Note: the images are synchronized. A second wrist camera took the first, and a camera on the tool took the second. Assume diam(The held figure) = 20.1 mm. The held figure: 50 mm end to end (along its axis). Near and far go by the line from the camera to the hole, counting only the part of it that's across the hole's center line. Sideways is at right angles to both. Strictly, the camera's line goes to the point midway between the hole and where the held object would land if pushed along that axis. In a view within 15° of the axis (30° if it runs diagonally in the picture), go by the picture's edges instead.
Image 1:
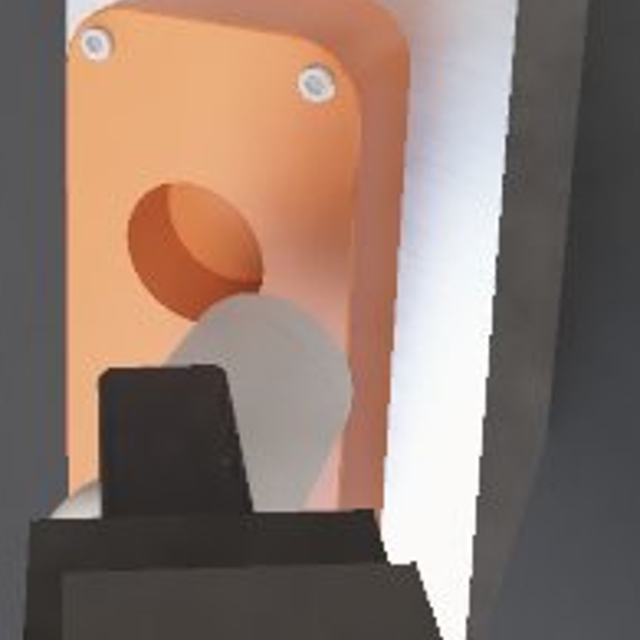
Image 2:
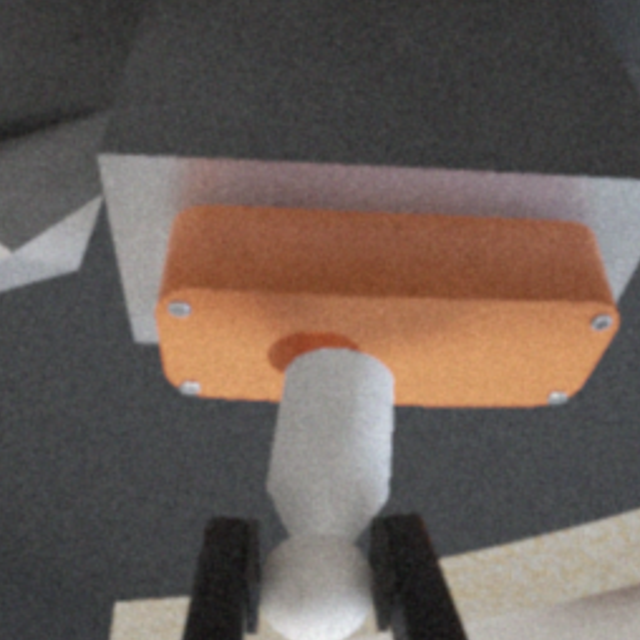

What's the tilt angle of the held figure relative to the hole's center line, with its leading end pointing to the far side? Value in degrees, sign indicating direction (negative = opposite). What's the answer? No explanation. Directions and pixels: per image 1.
+6.6

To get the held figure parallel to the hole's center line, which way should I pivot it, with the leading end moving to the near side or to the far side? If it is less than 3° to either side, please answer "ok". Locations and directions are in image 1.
near side

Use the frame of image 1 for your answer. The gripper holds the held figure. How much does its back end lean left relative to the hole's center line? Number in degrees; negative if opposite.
-1.0
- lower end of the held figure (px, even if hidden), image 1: (268, 374)
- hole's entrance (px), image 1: (193, 253)
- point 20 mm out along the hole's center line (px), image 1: (123, 323)
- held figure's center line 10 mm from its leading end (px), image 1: (242, 414)
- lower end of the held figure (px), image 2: (338, 380)
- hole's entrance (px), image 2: (314, 357)
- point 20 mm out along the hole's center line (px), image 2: (312, 440)
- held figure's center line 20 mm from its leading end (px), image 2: (329, 474)
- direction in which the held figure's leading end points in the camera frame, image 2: [0.14, -0.64, 0.75]
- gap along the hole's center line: 15.8 mm
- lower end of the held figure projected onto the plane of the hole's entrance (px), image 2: (338, 311)
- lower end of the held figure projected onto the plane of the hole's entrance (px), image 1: (313, 311)

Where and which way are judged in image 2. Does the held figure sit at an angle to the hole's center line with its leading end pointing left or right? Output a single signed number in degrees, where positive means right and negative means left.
+4.7

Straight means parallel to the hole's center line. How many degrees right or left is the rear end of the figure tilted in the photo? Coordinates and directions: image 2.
4.7° left.
